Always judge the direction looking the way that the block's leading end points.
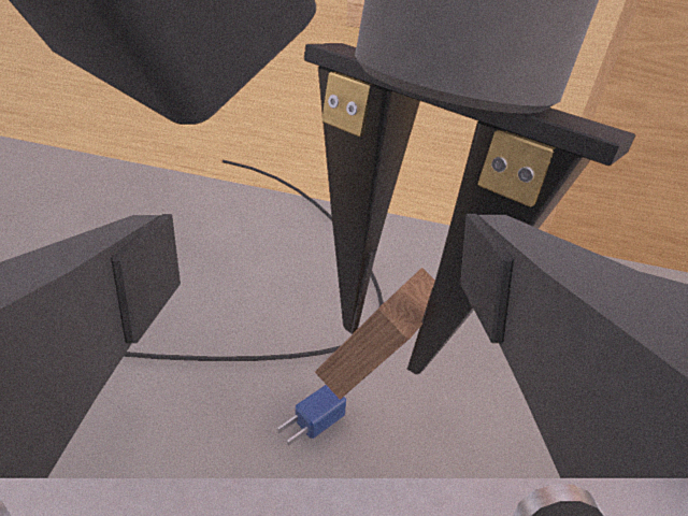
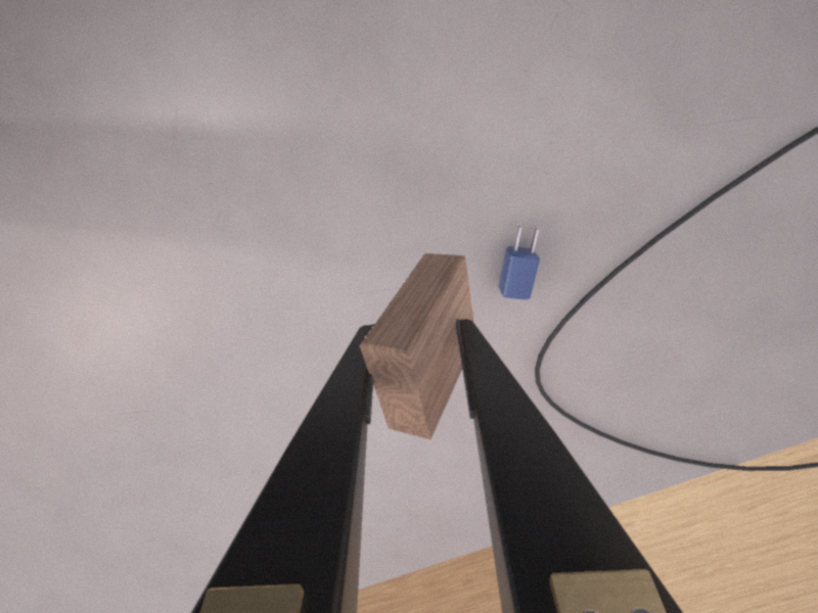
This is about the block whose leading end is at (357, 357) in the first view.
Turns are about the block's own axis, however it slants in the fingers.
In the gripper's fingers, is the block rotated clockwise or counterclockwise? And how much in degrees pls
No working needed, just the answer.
Counterclockwise, 24.8 degrees
